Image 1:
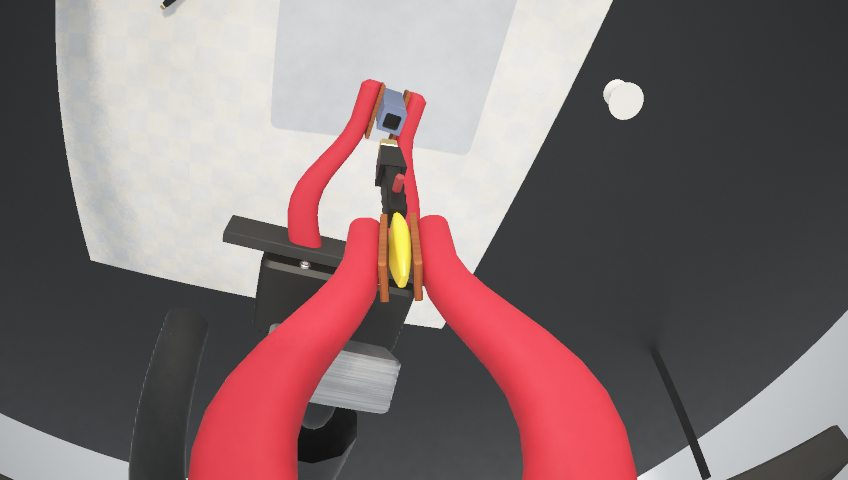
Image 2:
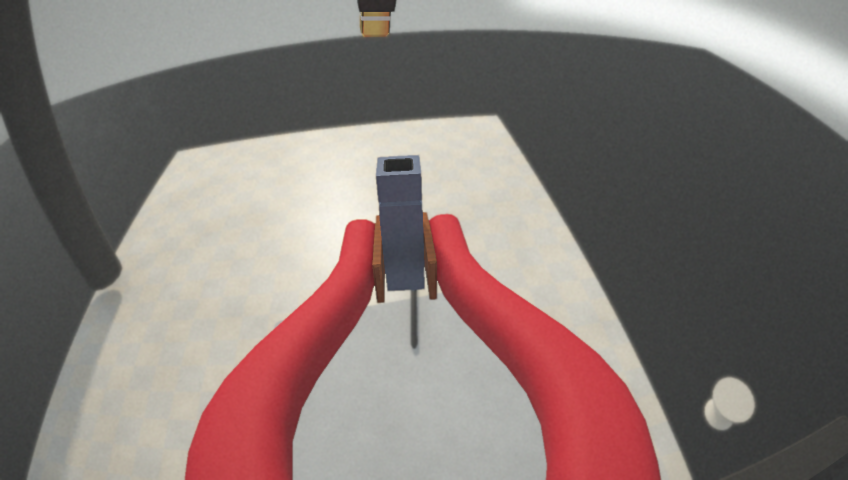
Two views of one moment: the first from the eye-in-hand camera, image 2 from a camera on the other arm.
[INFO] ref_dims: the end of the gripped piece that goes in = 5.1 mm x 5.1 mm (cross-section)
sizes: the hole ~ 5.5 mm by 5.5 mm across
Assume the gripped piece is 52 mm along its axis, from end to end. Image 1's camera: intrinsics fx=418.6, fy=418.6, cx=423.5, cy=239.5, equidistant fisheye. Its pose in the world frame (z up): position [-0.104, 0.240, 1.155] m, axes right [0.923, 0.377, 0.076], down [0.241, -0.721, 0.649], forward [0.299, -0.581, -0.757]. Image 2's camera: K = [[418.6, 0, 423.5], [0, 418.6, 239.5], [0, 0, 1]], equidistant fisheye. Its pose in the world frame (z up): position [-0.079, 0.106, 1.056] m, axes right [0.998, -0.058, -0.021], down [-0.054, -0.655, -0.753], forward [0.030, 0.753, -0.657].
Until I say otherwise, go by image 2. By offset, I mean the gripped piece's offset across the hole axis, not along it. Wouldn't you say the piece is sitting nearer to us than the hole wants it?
No
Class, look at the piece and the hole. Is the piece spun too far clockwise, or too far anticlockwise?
anticlockwise
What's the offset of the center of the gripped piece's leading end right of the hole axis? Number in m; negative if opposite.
-0.003
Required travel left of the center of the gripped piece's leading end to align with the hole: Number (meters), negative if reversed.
-0.003
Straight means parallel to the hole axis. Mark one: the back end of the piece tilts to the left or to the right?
right
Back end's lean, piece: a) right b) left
a
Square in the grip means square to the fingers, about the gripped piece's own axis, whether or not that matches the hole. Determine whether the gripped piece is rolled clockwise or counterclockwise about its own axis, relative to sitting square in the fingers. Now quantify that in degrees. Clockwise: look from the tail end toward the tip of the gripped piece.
14° clockwise
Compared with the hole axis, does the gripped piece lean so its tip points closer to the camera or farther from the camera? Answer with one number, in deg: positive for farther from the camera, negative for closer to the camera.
12
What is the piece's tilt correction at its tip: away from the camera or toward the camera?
The tip needs 12° toward the camera.
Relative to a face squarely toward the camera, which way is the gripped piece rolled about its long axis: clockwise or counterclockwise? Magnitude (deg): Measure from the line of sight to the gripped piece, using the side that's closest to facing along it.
6° counterclockwise
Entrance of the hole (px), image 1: (391, 121)
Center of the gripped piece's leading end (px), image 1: (387, 144)
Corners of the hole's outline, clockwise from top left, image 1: (387, 113), (401, 117), (396, 130), (382, 126)
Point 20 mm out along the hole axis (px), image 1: (394, 142)
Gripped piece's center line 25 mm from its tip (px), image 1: (393, 199)
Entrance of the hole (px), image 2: (398, 164)
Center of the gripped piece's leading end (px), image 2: (374, 32)
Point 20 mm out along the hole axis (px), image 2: (393, 67)
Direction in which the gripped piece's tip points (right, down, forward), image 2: [-0.09, 0.67, 0.73]
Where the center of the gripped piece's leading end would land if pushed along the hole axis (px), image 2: (383, 163)
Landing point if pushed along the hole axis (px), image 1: (384, 117)
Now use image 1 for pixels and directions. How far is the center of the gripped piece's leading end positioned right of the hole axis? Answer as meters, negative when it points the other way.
-0.002
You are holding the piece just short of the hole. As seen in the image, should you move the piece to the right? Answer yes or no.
Yes
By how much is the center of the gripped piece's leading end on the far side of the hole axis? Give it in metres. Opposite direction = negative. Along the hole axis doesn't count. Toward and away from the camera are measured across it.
-0.002
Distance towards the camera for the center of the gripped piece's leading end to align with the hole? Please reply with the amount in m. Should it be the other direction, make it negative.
-0.002
